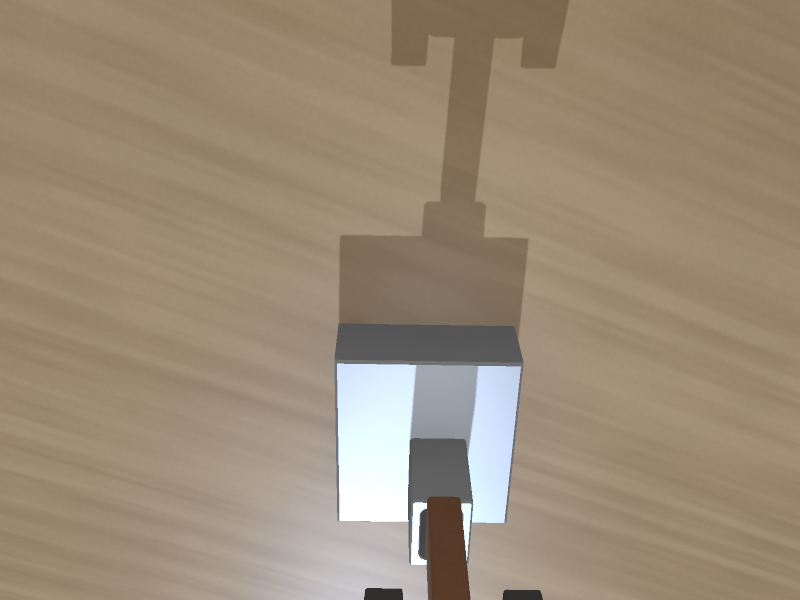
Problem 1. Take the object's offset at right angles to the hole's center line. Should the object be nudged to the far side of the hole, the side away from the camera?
Yes
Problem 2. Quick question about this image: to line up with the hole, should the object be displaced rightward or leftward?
It should be displaced leftward.
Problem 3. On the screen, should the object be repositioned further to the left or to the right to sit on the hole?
It should be repositioned further to the left.
